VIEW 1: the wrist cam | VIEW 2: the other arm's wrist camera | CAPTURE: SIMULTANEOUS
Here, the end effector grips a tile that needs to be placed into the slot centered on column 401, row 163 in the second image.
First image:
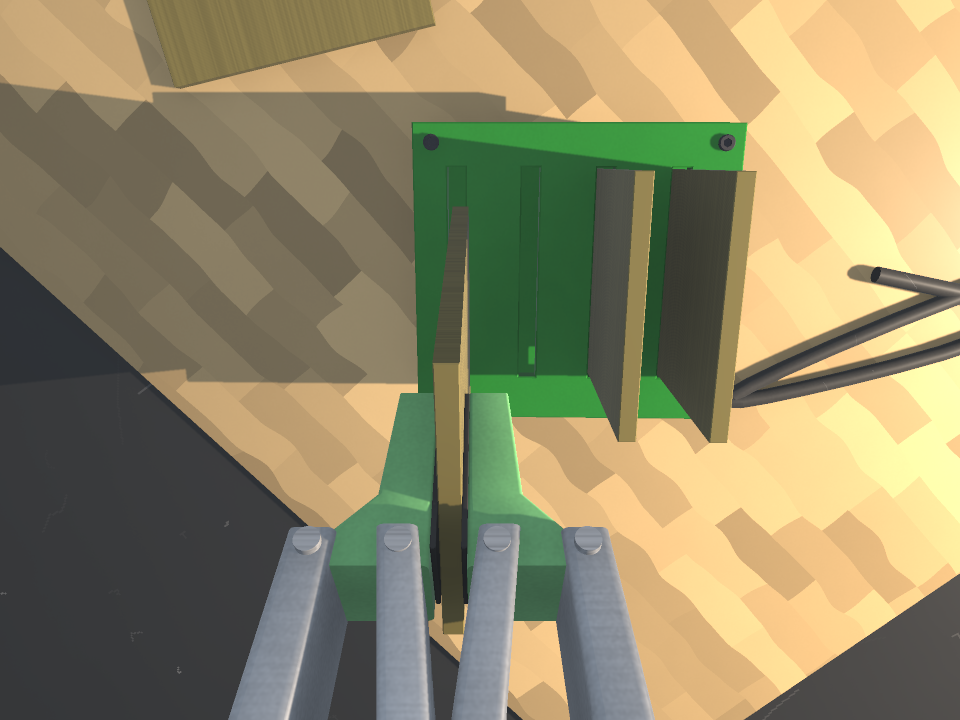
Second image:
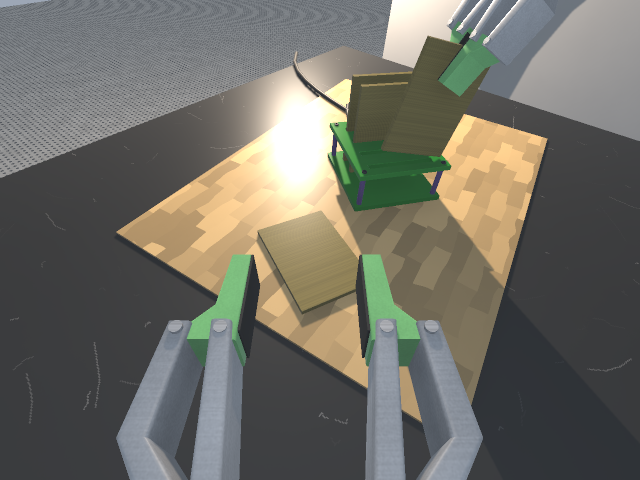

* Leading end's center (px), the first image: [462, 310]
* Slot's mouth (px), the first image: [457, 276]
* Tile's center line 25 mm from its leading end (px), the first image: [459, 350]
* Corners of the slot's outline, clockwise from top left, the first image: [447, 167], [465, 167], [466, 376], [449, 376]
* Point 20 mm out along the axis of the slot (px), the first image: [452, 287]
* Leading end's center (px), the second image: [411, 152]
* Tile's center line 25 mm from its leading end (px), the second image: [424, 126]
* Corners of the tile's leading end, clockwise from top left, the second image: [380, 148], [437, 154], [440, 157], [382, 150]
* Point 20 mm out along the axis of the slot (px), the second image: [406, 143]
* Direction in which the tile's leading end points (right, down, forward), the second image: [-0.25, 0.71, 0.65]
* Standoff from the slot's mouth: 8.4 mm
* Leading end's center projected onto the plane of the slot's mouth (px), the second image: [409, 160]
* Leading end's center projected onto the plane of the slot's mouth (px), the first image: [463, 305]
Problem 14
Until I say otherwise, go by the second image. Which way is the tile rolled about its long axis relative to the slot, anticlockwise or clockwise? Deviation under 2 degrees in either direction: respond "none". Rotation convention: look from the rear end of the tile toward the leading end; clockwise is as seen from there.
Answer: none
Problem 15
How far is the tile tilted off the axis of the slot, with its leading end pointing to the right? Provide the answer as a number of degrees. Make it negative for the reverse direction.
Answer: -10
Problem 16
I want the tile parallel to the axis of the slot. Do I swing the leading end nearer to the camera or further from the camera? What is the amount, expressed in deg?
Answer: 8 degrees further
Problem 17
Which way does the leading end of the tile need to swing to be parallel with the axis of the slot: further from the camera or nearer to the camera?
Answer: Further
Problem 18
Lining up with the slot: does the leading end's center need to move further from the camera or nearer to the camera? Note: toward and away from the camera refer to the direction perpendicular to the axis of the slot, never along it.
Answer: Nearer
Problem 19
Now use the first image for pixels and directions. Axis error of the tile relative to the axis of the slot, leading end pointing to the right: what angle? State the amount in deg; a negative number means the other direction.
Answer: -1
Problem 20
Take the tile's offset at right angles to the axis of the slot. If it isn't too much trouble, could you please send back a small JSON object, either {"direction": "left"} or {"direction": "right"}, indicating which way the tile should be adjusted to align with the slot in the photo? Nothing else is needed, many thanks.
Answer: {"direction": "left"}
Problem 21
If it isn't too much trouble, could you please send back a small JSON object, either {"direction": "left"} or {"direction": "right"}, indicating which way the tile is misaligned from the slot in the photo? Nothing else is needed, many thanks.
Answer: {"direction": "right"}
